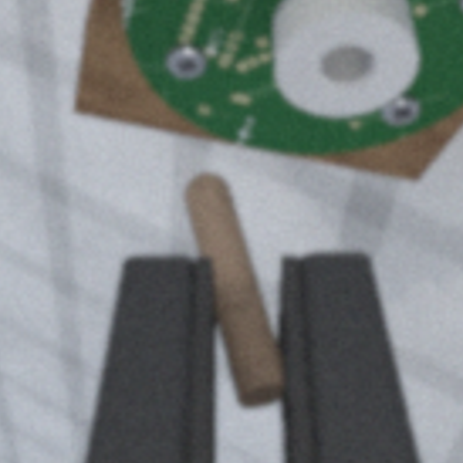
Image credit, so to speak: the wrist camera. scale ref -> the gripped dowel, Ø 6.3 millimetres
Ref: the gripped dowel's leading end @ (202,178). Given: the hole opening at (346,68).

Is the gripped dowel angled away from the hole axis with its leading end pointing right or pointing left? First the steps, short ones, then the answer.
Leading end at (202,178)
30 mm back along its center line: (259,379)
If it were straight, that would be at (199,386)
The difference has a component of 59.6 px right
At about 8.72 px/mm, that's 59.6 / 8.72 = 6.8 mm
Its rear end leans asin(6.8 / 30) = 13° that way, so its leading end points left
=> left

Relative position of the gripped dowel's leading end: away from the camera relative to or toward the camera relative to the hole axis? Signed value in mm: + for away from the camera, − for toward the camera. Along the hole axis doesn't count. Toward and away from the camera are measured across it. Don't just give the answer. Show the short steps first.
Leading end at (202,178), hole at (346,68)
Gap along the axis ≈ 11.0 mm
Pushed straight in, it lands at (203,117)
Its miss has a component of 39.9 px away from the camera
Scale that way ≈ 5.06 px/mm
Offset = 39.9 / 5.06 = 7.9 mm
=> 7.9

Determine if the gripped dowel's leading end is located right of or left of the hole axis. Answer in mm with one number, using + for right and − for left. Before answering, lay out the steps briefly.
Leading end at (202,178), hole at (346,68)
Gap along the axis ≈ 11.0 mm
Pushed straight in, it lands at (203,117)
Its miss has a component of 145.2 px left
Scale that way ≈ 7.25 px/mm
Offset = 145.2 / 7.25 = 20.0 mm
=> -20.0
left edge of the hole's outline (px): (320,70)
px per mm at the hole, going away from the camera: 5.4
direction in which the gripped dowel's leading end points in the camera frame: [-0.24, -0.80, 0.55]
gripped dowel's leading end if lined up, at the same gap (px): (354,130)
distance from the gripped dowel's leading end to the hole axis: 21.5 mm
